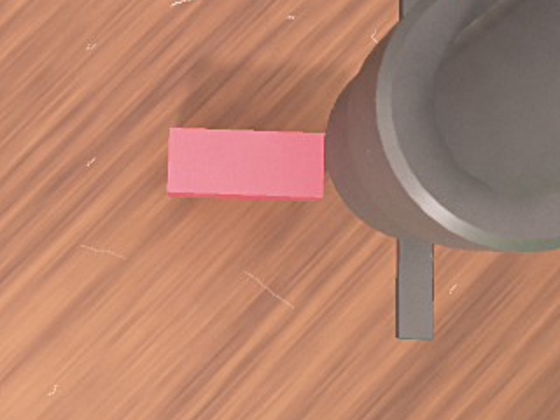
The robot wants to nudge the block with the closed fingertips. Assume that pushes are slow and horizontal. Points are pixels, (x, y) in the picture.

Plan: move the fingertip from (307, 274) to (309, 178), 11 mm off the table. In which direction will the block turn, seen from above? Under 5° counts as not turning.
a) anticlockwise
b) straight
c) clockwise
a
